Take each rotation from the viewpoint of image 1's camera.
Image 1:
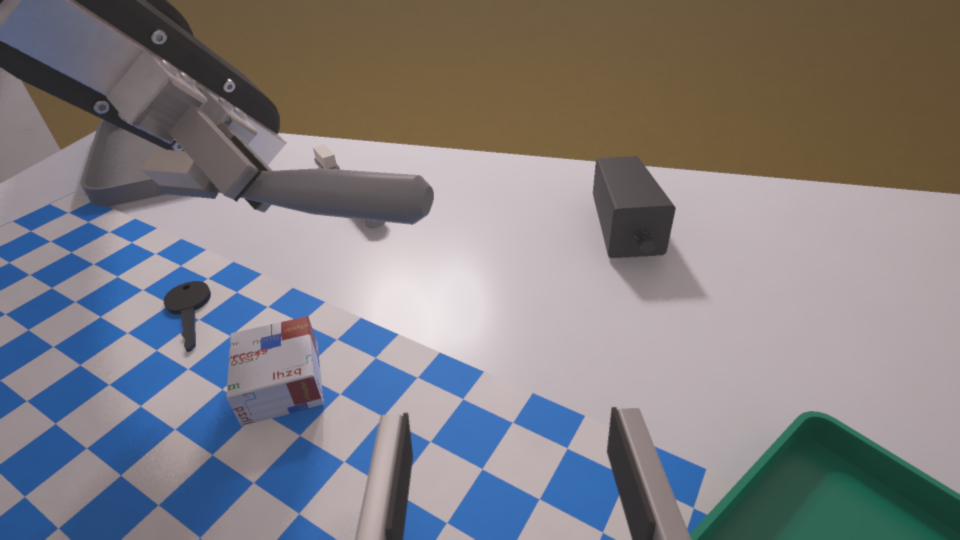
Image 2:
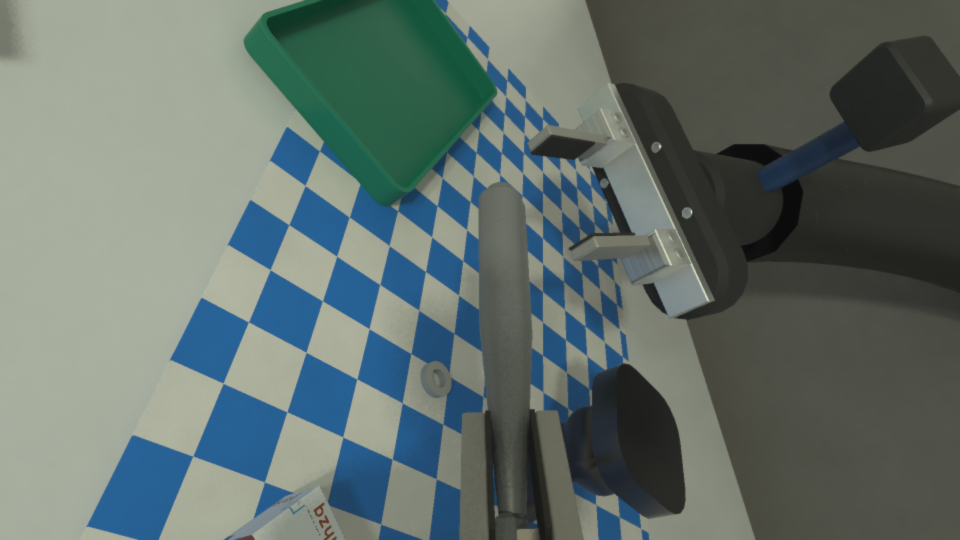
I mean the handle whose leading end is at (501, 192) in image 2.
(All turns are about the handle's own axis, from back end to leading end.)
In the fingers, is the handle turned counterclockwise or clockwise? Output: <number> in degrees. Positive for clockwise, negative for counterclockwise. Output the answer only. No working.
17
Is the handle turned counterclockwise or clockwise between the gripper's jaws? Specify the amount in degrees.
Clockwise, 17 degrees
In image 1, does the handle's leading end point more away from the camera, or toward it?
Toward
